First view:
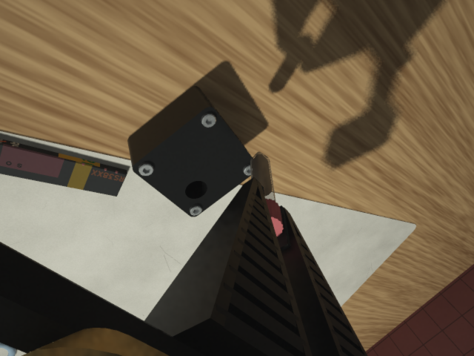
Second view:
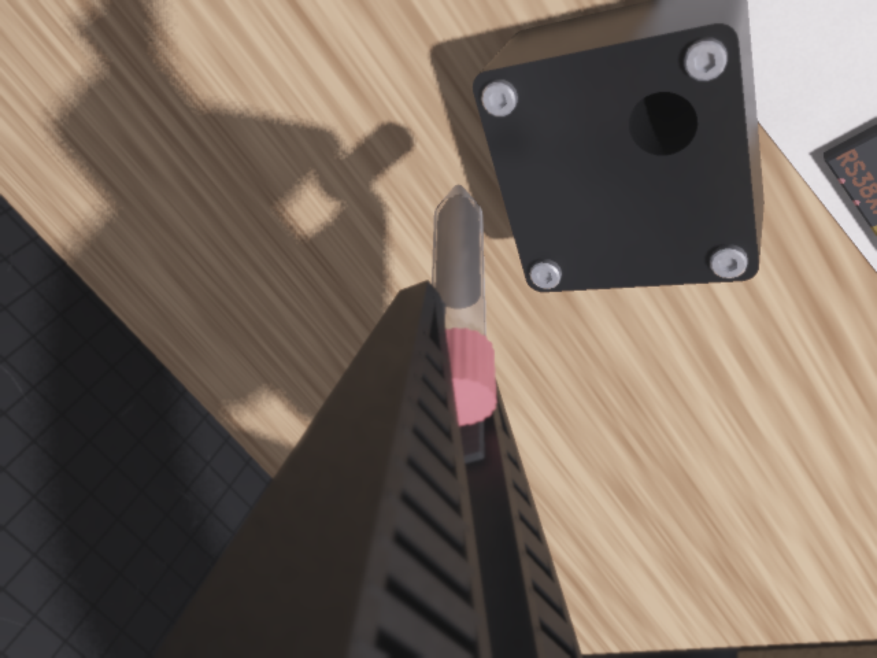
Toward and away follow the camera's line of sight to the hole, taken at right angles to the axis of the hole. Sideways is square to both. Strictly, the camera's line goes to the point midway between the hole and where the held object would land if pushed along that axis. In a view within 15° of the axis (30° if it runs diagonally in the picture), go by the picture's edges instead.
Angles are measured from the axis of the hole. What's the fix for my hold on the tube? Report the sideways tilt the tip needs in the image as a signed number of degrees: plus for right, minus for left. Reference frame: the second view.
21°
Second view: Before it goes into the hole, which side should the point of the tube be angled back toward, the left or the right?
It should be angled back toward the right.
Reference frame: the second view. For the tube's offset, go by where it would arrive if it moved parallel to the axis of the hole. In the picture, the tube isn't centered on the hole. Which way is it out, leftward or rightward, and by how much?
Leftward, 28.4 mm
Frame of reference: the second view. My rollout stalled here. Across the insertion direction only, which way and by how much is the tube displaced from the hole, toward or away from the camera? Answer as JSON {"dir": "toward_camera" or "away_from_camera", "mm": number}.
{"dir": "away_from_camera", "mm": 27.3}
